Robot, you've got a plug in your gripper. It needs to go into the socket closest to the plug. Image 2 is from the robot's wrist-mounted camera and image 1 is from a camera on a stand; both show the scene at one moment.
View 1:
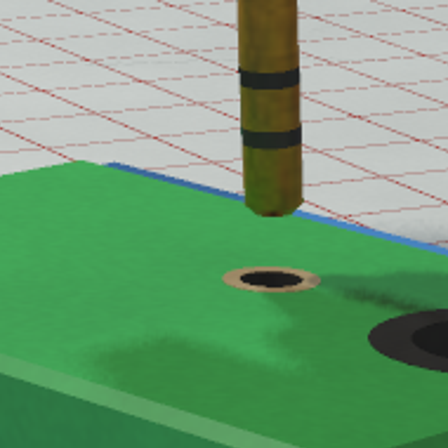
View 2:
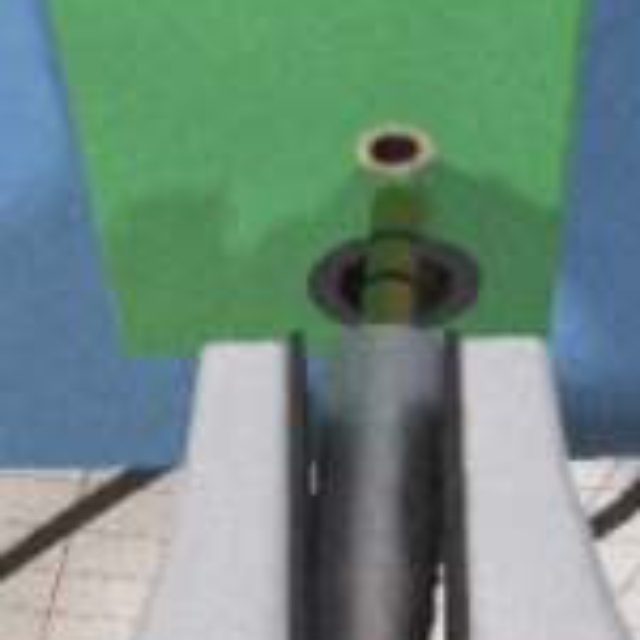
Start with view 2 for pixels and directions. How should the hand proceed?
Swing the plug's rear end 4° right, pivoting on its tip. Then guide it straight in.
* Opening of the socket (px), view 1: (271, 279)
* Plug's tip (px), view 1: (274, 211)
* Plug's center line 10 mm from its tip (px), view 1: (268, 42)
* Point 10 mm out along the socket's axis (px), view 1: (274, 112)
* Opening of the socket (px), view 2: (394, 149)
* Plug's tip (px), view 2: (396, 194)
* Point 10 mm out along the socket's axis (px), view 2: (397, 261)
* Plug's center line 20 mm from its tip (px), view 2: (382, 433)
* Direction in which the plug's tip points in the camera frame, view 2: [0.06, -0.86, 0.50]
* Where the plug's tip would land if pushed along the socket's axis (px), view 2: (395, 149)
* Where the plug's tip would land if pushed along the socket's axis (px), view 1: (272, 279)
